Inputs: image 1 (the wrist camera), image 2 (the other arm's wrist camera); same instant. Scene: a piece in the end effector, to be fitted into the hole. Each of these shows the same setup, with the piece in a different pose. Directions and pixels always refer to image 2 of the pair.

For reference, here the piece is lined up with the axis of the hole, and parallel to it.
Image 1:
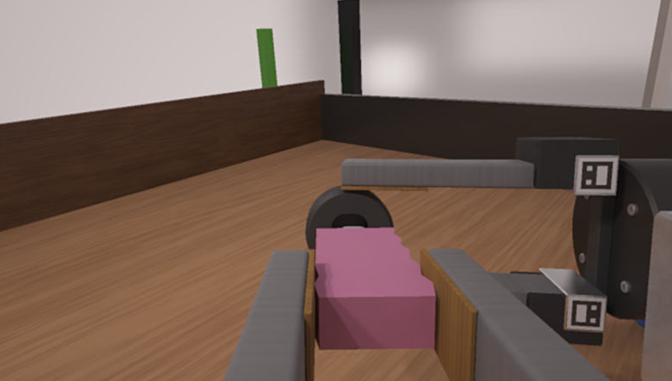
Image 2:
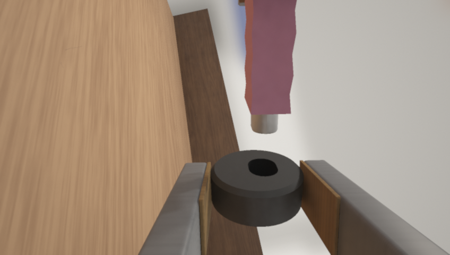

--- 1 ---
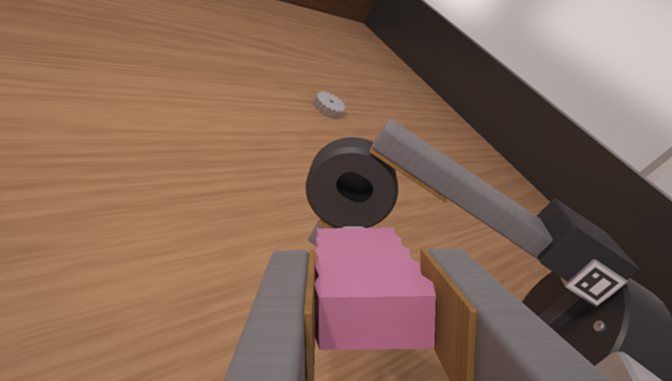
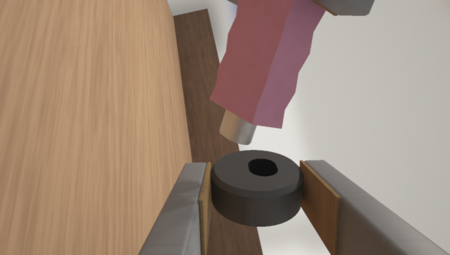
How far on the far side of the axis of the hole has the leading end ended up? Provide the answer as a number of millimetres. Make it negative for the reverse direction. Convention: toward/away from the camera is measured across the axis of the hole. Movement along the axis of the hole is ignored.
-9.7
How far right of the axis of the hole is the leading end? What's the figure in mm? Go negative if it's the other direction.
-12.7
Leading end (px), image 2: (234,137)
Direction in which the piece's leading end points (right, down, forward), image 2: [-0.29, 0.93, 0.24]

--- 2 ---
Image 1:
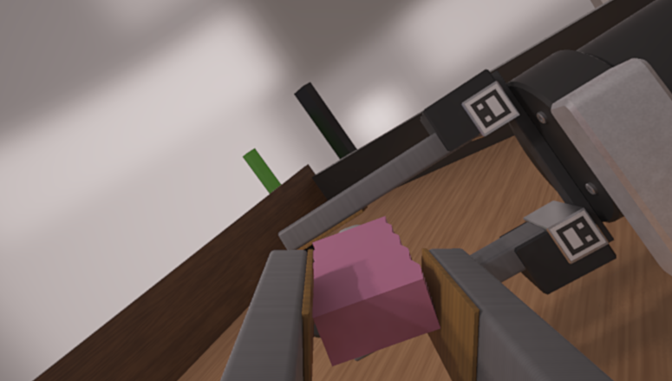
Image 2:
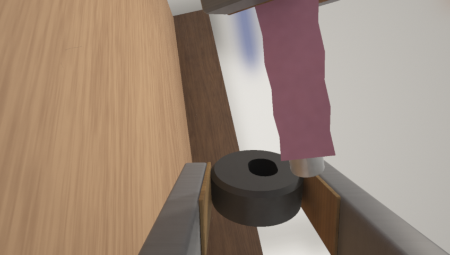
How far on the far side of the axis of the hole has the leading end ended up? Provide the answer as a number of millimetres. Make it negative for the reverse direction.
-22.1
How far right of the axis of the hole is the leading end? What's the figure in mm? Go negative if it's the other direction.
17.9
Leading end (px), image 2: (306,166)
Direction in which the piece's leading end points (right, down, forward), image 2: [0.21, 0.94, 0.27]

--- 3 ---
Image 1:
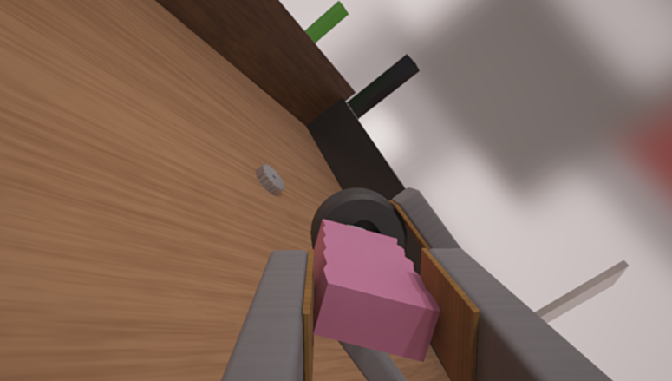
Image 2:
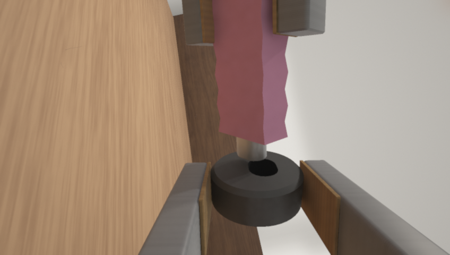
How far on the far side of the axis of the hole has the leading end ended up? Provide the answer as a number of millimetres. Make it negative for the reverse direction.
4.3
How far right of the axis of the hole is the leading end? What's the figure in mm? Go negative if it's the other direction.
-5.4
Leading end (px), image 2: (251,155)
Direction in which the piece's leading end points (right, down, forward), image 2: [0.06, 0.97, 0.24]

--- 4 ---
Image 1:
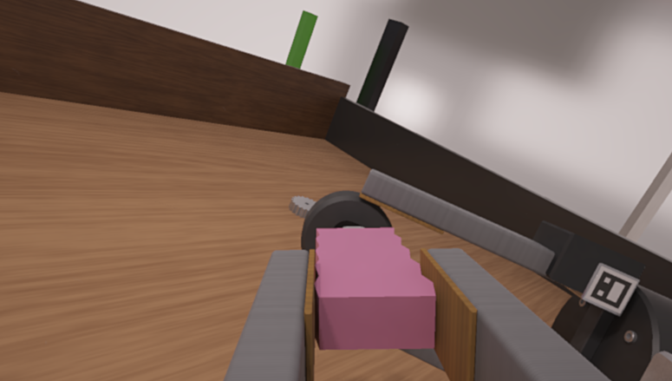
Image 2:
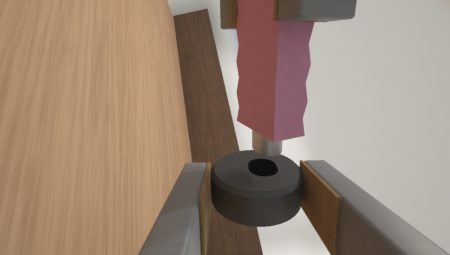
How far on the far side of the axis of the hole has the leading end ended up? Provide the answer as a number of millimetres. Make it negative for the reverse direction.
0.5
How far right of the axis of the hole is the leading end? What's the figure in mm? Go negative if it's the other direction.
1.6
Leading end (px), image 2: (266,149)
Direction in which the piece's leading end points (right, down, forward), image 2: [0.02, 0.95, 0.31]
